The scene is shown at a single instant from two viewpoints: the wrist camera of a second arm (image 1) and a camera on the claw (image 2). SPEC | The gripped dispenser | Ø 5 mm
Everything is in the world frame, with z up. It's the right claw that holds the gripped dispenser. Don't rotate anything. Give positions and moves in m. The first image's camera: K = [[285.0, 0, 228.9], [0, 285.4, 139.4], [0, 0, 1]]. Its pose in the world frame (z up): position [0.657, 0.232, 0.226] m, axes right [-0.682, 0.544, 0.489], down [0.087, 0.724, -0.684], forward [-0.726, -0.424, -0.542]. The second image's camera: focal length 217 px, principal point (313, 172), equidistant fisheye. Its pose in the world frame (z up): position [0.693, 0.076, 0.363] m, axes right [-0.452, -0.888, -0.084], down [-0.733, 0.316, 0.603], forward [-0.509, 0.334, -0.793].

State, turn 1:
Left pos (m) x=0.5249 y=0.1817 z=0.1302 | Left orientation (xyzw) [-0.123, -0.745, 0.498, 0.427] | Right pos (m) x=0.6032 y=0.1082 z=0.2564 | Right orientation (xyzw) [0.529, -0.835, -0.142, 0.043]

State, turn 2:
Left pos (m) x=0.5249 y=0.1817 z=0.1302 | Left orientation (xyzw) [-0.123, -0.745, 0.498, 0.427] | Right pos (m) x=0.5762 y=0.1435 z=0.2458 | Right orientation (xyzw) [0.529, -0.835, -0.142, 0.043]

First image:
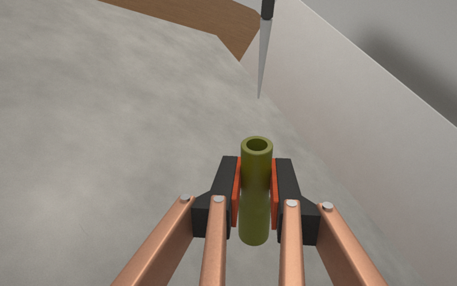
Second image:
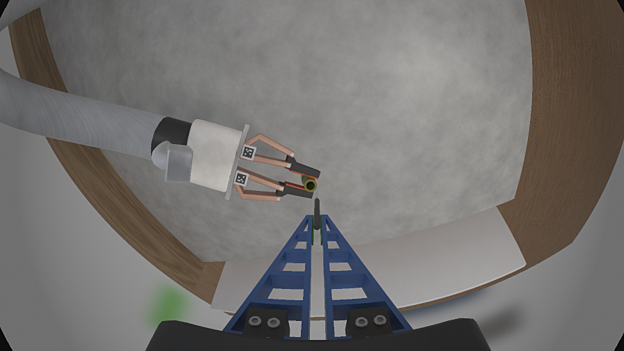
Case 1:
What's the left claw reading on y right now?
0.1817 m
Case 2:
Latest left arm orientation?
[-0.123, -0.745, 0.498, 0.427]
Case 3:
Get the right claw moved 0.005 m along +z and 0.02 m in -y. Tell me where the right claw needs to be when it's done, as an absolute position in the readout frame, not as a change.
x=0.5762 y=0.1235 z=0.2508
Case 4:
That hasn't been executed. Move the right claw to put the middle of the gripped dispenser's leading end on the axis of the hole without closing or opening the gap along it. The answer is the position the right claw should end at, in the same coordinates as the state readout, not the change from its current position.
x=0.5806 y=0.1481 z=0.2459
